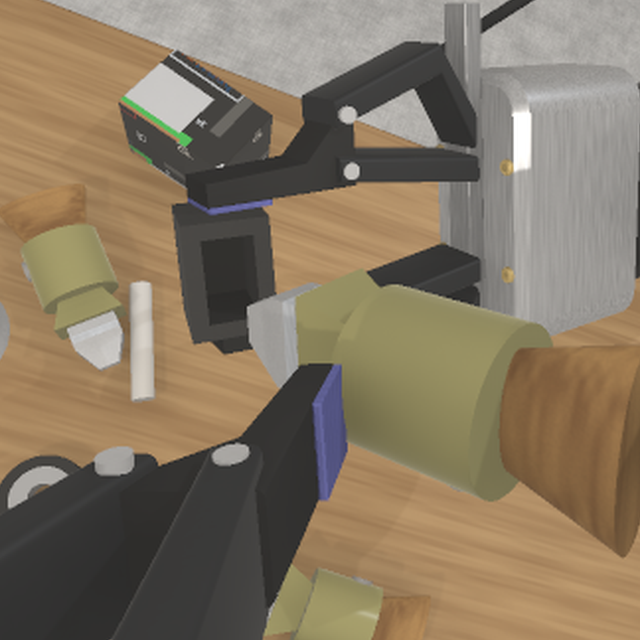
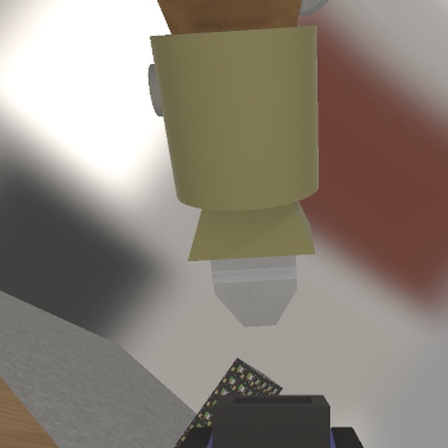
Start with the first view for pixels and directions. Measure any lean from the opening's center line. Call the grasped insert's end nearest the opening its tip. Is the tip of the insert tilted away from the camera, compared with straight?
No
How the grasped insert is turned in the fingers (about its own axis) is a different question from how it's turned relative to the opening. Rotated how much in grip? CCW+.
-5°
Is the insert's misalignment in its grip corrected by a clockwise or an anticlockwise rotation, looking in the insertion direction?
Anticlockwise
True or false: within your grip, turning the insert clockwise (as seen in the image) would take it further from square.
True
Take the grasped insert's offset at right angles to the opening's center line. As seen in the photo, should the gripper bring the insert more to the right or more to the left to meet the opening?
It should bring it more to the left.
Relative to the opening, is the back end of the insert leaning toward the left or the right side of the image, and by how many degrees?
Toward the right side, 29 degrees
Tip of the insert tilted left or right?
Left
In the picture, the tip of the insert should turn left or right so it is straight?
right
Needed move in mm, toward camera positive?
3.6 mm
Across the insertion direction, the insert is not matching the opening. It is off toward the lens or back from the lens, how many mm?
Back from the lens, 3.6 mm.
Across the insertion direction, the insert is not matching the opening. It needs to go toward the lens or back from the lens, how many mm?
Toward the lens, 3.6 mm.
